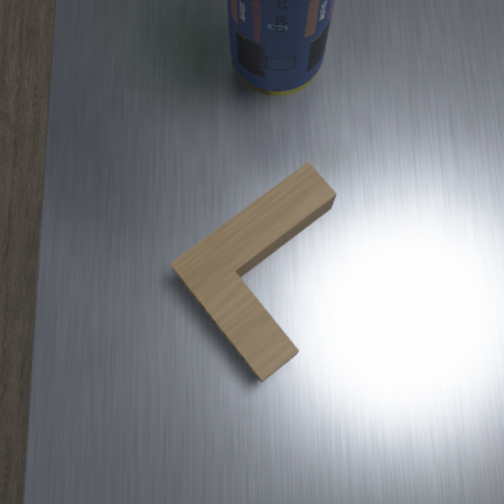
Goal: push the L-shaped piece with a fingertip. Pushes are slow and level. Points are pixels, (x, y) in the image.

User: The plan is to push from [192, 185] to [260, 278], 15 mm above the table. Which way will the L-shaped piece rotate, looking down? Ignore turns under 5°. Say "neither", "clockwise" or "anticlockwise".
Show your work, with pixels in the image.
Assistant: In the image, it goes mostly down.
The center of mass is at [252, 267].
The push's line passes through the center of mass.
Pushing down, through the center of mass, slides it with almost no turn.
Answer: neither
